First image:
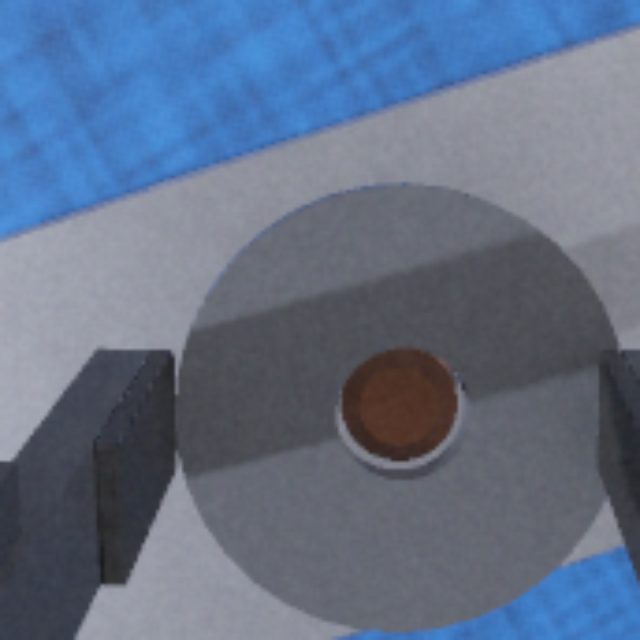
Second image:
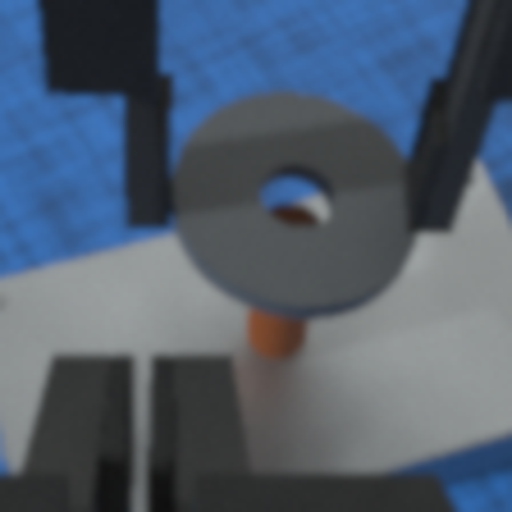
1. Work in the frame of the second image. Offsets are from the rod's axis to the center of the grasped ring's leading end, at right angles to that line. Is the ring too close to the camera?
No.
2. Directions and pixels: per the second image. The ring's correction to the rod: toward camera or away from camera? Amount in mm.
Toward camera, 0.7 mm.
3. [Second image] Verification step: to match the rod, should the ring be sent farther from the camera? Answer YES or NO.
NO
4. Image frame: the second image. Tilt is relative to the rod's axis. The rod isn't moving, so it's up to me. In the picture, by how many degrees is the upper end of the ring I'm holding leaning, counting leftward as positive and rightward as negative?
-7°
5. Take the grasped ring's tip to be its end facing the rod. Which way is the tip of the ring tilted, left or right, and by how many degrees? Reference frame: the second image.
Left, 7 degrees
